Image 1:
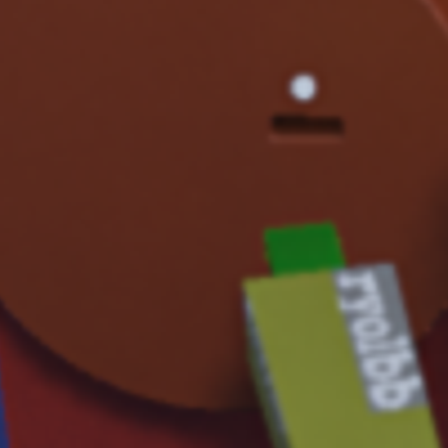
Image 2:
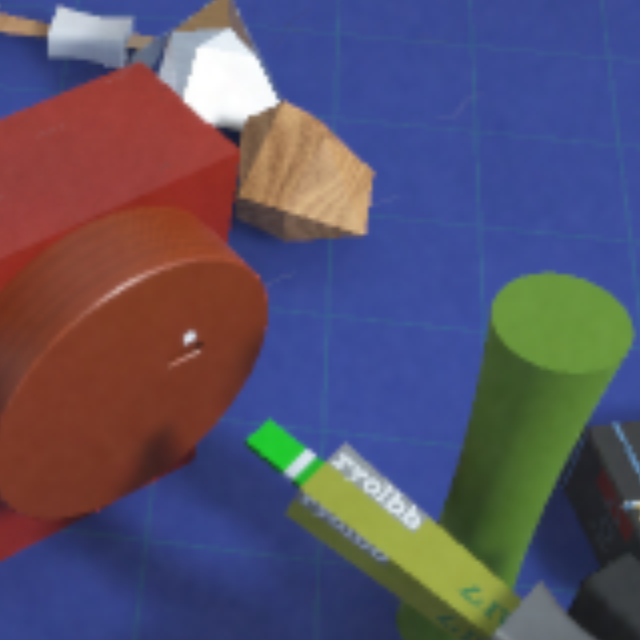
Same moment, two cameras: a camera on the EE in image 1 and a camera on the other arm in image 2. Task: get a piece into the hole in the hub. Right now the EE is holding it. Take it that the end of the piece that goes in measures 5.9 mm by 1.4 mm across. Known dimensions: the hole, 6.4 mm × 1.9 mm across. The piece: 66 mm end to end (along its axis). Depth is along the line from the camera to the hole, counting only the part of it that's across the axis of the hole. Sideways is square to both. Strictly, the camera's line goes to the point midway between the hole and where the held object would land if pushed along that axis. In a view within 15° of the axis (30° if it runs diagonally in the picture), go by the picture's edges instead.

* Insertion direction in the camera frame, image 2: [-0.53, -0.65, 0.54]
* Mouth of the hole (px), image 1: (305, 128)
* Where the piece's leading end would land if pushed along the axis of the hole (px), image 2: (190, 363)
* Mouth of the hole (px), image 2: (185, 354)
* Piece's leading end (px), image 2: (256, 431)
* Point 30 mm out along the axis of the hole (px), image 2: (308, 480)
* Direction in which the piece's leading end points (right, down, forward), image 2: [-0.72, -0.63, 0.29]
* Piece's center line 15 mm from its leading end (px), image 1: (327, 341)
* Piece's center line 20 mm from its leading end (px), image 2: (359, 514)
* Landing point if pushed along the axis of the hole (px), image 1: (320, 158)
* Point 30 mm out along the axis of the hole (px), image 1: (258, 267)
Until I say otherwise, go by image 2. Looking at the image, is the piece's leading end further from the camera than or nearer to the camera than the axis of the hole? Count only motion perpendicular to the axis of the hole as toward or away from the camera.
Further
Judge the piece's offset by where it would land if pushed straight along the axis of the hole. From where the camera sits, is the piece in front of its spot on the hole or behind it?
behind
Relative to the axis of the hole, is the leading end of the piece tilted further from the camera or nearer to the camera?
Nearer
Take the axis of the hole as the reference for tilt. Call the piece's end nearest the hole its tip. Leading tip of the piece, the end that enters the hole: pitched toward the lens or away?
Toward the lens
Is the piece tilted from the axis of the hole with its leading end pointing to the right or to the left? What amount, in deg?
7 degrees left
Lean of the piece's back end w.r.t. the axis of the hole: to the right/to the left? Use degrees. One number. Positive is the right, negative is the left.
7
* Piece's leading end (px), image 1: (298, 232)
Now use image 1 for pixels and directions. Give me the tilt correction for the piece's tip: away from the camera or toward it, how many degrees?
Away from the camera, 5°
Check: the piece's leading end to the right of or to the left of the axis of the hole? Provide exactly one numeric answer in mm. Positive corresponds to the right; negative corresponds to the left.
2.1
